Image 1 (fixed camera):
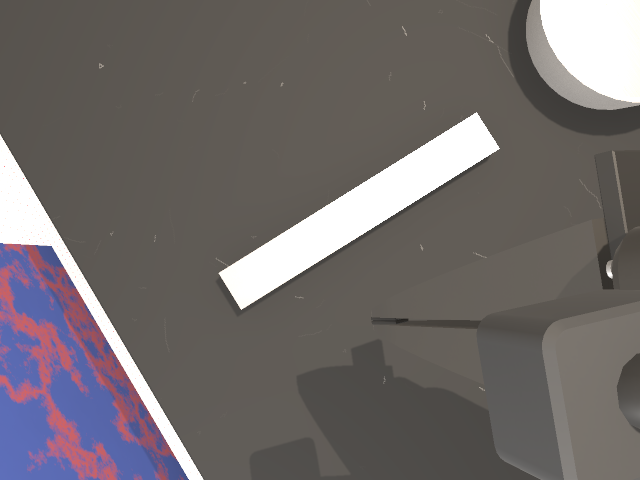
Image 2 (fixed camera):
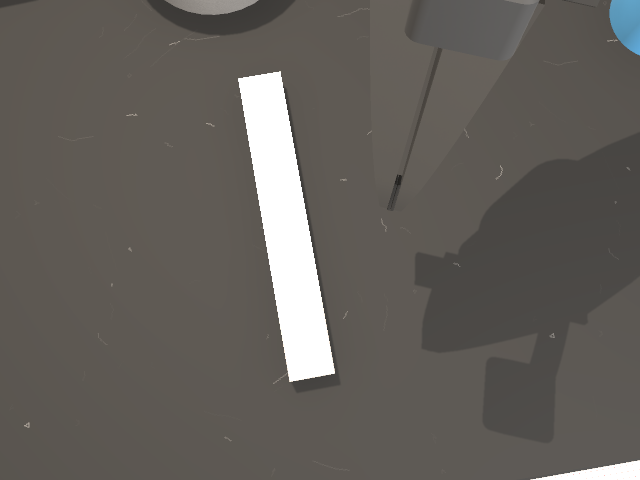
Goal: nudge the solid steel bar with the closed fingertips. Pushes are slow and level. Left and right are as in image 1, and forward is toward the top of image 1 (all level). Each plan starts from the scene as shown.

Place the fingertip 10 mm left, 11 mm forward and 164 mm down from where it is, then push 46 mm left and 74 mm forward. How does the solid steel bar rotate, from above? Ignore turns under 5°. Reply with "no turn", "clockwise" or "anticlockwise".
clockwise

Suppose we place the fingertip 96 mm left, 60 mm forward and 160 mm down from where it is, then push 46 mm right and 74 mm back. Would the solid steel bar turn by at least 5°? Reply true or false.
true

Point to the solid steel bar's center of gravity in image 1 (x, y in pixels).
[358, 211]

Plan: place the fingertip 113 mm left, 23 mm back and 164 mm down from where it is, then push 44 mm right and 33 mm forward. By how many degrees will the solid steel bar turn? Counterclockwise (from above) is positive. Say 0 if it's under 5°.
0
